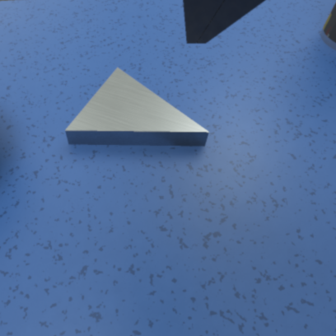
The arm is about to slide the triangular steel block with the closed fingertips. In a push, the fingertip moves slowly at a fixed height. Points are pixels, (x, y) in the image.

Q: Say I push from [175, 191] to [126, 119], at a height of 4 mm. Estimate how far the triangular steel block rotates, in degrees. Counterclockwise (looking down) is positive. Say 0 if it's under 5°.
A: 0
